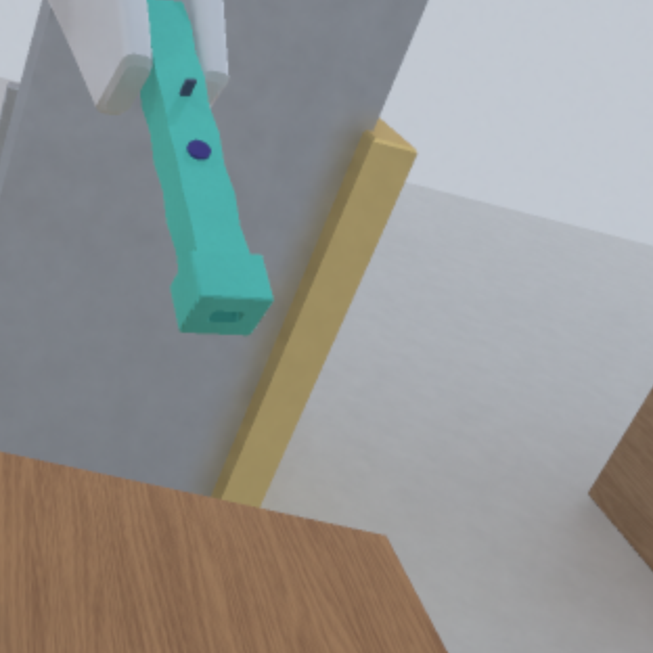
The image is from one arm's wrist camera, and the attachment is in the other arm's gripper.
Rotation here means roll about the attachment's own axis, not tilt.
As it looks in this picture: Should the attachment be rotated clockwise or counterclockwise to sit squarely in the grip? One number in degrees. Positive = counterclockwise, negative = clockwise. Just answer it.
-8
